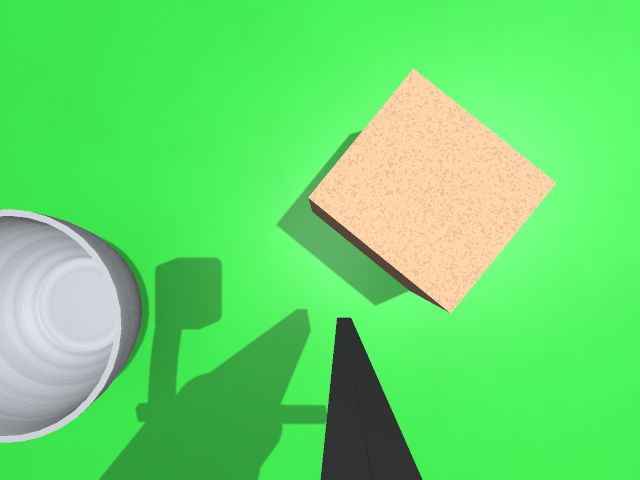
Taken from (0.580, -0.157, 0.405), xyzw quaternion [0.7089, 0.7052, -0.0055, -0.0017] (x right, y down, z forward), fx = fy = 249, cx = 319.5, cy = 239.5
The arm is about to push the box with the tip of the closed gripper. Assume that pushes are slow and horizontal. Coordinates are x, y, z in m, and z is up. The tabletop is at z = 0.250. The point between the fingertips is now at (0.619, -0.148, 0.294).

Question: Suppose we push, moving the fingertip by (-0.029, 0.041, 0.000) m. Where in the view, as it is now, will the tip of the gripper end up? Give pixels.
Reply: (433, 263)

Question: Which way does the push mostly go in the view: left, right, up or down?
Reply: right

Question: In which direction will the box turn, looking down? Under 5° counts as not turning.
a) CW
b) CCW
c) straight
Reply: b
